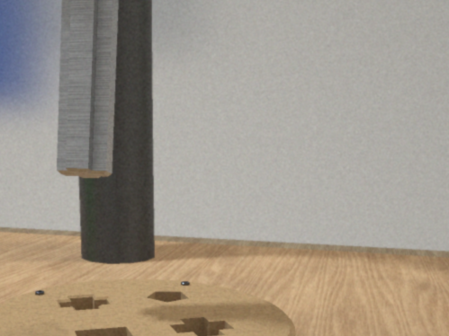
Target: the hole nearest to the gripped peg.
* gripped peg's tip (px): [84, 175]
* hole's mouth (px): [84, 301]
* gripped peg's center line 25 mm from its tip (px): [86, 109]
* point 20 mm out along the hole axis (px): [83, 256]
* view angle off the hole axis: 74°
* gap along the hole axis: 54 mm
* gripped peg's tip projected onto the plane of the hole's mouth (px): [87, 308]
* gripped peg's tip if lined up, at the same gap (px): [81, 173]

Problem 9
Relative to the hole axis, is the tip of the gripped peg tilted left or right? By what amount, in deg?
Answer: 4° left

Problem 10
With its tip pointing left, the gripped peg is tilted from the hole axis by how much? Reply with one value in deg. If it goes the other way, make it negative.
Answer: 4

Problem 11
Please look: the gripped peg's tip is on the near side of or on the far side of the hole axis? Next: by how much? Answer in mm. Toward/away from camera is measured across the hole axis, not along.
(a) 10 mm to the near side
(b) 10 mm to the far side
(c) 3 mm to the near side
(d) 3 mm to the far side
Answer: a

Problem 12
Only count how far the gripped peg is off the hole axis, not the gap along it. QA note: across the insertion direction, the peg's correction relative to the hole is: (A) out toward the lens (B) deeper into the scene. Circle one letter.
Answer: B

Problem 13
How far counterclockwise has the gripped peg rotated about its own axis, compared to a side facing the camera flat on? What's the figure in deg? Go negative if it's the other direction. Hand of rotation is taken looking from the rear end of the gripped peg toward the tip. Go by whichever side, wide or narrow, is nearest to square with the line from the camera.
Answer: -17

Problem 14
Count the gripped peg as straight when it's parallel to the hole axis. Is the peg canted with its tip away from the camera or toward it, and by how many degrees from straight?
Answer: Tip toward the camera, 11°

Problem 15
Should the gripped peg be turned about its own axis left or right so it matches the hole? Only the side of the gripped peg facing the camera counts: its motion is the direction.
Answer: right

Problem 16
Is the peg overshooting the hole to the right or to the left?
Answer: right
